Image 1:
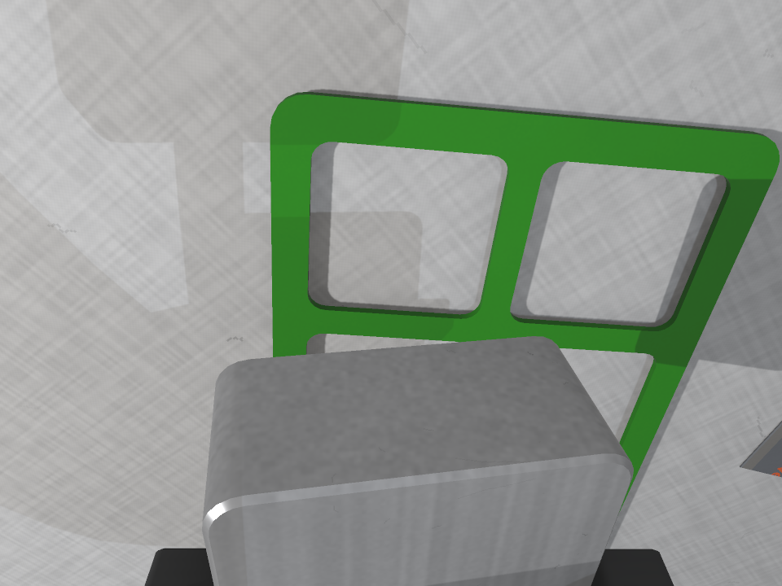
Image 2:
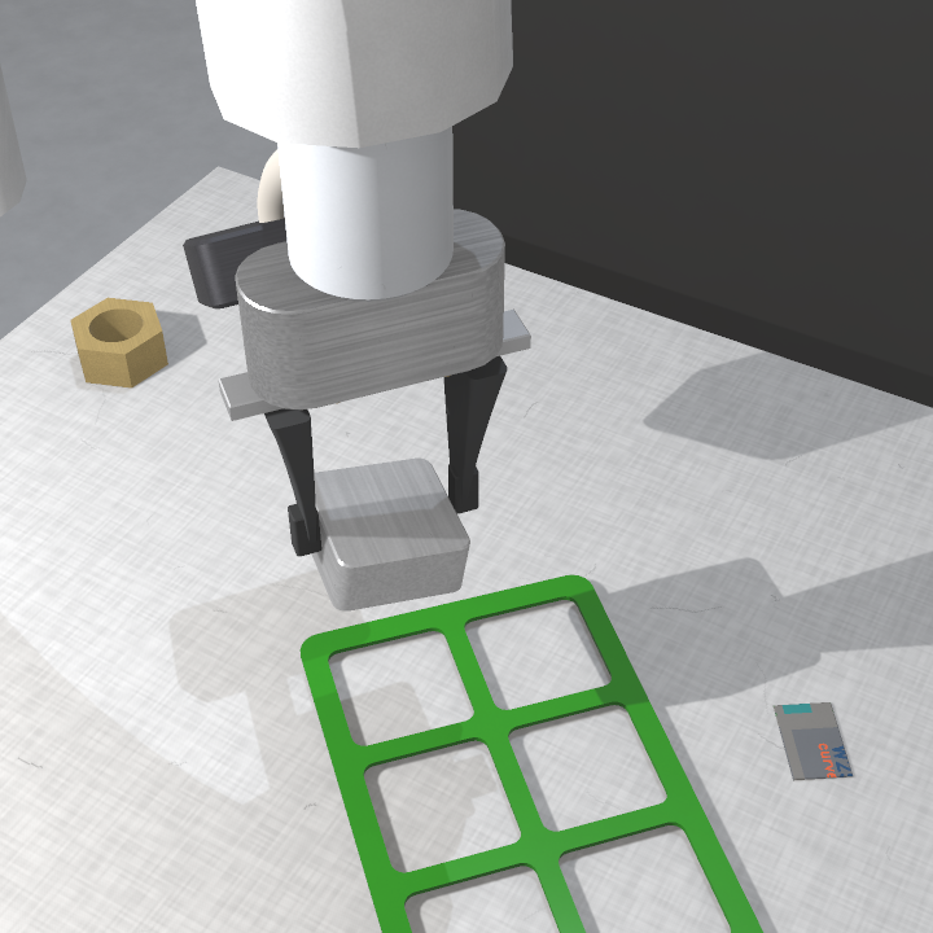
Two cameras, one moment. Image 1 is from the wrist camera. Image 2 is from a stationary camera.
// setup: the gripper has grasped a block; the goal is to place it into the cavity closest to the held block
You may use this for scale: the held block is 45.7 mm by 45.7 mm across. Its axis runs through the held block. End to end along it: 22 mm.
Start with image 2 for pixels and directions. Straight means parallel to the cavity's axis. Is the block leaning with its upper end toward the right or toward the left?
Its upper end is leaning toward the right.
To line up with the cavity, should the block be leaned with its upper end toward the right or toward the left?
Its upper end should be leaned toward the left.
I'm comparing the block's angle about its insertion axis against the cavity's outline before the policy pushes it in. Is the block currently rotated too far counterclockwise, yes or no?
Yes.
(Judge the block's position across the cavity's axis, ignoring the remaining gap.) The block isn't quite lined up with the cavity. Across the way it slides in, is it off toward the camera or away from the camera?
toward
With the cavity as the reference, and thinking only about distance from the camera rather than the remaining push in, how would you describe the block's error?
Closer to the camera than the target
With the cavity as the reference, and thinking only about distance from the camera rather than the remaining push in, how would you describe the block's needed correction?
Further from the camera
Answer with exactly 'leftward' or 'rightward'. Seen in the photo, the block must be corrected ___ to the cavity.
rightward
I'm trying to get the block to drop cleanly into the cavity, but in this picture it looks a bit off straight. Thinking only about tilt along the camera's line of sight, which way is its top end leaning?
Away from the camera
